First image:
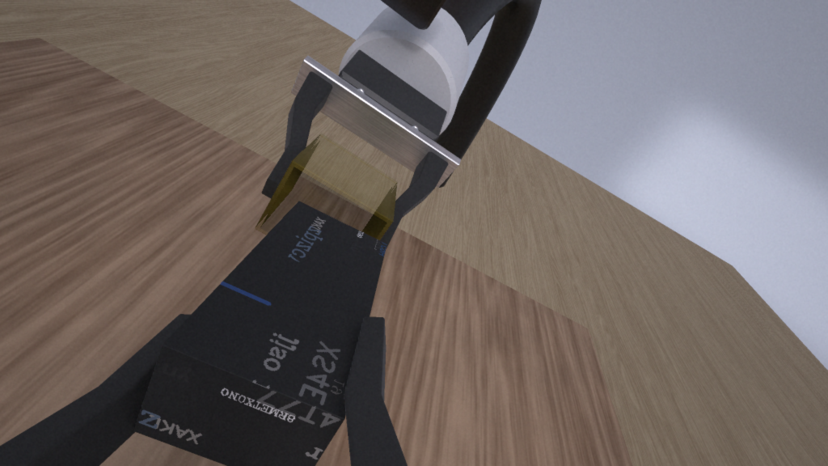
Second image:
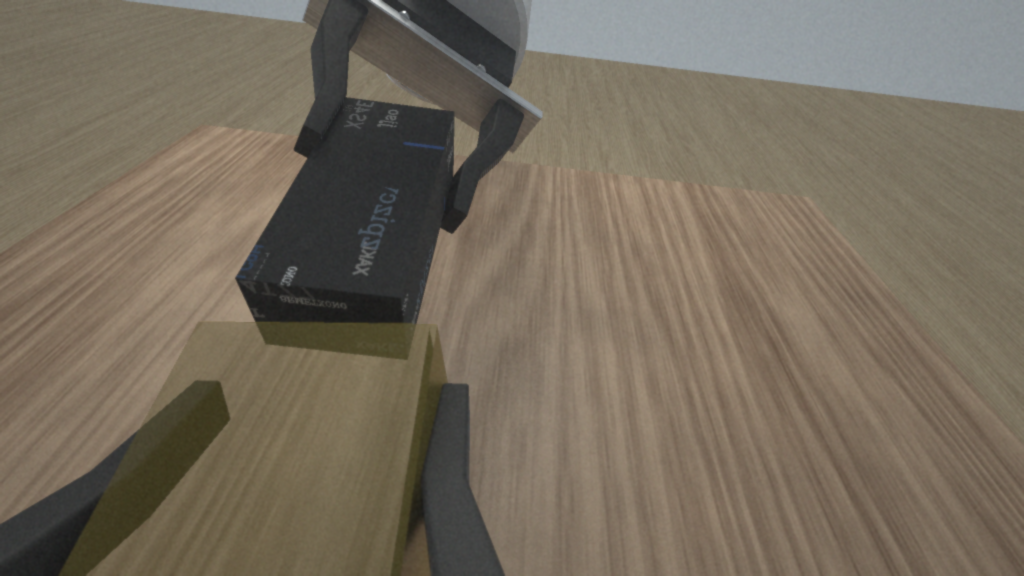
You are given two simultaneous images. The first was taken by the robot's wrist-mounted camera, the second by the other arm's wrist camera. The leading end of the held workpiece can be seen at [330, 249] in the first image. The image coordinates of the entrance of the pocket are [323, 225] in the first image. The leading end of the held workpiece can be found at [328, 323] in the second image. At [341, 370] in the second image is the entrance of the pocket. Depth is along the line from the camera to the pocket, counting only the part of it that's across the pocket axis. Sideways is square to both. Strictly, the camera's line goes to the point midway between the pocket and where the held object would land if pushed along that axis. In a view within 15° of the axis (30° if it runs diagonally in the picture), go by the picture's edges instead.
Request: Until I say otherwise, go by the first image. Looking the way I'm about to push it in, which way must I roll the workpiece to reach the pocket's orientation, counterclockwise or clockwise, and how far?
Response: Clockwise, 6°.
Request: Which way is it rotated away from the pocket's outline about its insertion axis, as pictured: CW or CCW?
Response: CCW
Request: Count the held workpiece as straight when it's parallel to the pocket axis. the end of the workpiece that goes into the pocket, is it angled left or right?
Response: right
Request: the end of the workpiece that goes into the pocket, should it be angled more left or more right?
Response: left
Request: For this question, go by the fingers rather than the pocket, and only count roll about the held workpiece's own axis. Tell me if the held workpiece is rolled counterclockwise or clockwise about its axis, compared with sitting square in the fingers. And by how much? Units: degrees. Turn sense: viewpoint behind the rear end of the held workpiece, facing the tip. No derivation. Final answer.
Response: 28° clockwise
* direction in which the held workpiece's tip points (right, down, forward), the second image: [-0.06, 0.74, -0.67]
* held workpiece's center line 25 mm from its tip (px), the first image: [312, 283]
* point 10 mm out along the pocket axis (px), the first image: [318, 236]
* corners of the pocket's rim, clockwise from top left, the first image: [294, 166], [387, 222], [349, 277], [259, 228]
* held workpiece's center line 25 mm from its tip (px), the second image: [358, 248]
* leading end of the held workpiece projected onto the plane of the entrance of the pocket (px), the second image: [312, 371]
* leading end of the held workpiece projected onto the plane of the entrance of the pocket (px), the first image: [336, 234]
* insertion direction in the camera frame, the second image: [-0.01, 0.75, -0.67]
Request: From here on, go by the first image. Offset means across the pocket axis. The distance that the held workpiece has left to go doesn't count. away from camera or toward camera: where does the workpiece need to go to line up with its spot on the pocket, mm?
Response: toward camera, 1.5 mm
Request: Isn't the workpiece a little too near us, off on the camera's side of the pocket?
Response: No
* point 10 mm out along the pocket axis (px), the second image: [352, 331]
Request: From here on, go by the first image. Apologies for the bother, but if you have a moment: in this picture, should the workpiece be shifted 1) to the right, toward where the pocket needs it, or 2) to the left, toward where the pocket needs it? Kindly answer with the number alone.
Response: 2
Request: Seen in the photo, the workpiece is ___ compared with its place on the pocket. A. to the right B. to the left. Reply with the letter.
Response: A
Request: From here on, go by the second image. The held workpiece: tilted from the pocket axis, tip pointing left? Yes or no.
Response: yes
